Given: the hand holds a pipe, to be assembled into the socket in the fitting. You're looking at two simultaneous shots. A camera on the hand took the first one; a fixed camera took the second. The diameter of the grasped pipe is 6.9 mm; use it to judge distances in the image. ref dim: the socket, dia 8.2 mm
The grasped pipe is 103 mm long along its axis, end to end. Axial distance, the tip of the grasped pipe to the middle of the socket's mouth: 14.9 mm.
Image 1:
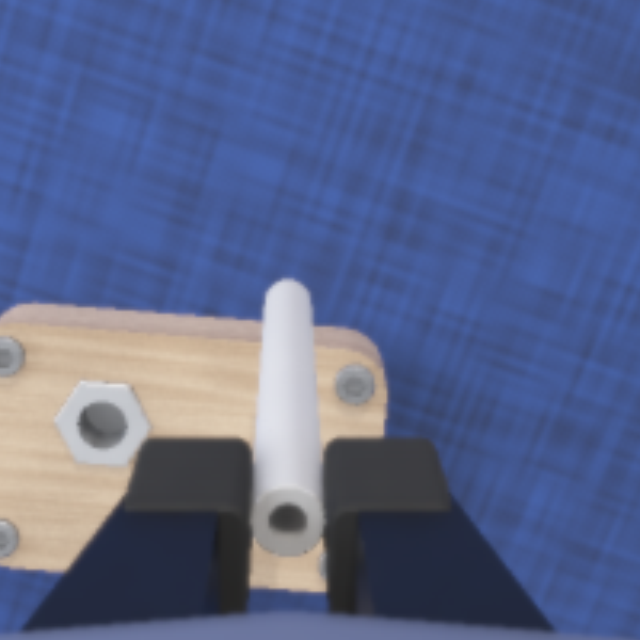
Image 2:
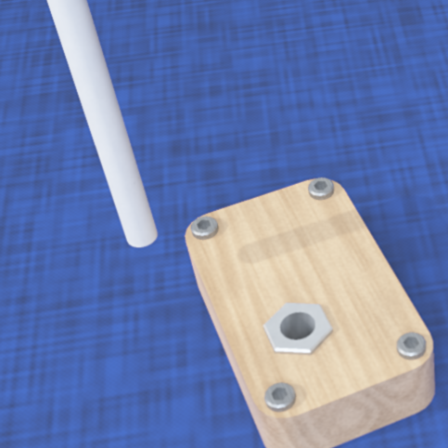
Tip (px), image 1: (288, 302)
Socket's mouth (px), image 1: (102, 425)
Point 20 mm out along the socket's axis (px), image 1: (85, 460)
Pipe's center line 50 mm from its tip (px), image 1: (288, 381)
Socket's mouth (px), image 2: (297, 325)
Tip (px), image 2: (142, 236)
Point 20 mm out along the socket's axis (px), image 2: (286, 267)
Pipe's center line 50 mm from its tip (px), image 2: (86, 60)
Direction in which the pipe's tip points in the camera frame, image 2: [0.03, 0.72, 0.70]
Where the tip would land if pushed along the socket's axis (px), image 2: (155, 279)
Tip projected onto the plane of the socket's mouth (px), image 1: (289, 284)

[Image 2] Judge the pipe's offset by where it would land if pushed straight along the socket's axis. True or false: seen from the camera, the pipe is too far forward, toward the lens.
False

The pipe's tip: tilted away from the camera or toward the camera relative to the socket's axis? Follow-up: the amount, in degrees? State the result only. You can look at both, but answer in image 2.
Toward, 0.8°

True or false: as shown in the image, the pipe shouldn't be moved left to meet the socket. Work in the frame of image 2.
True
